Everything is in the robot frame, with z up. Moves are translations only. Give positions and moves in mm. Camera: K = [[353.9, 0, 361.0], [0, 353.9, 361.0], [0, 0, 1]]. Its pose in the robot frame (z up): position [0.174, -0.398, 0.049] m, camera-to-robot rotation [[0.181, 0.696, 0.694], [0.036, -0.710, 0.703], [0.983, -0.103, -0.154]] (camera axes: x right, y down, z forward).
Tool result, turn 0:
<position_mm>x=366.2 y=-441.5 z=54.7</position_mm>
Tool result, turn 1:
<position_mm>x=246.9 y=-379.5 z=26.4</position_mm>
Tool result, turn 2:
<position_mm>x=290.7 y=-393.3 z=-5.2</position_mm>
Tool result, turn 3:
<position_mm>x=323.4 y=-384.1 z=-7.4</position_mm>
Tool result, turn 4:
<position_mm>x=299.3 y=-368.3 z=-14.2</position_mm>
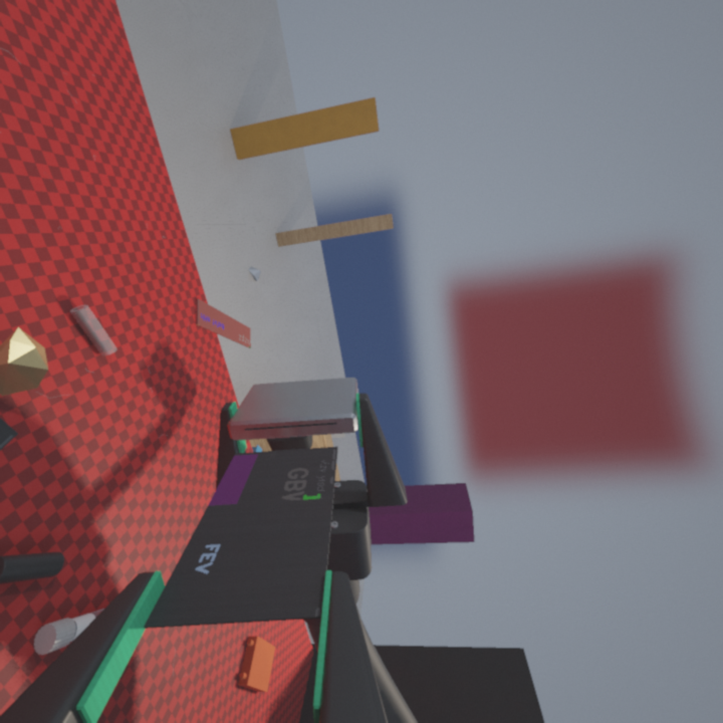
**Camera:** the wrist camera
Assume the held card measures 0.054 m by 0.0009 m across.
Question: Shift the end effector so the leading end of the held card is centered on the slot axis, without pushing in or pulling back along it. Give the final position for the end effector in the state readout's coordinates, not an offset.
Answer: x=298.4 y=-368.1 z=-16.1
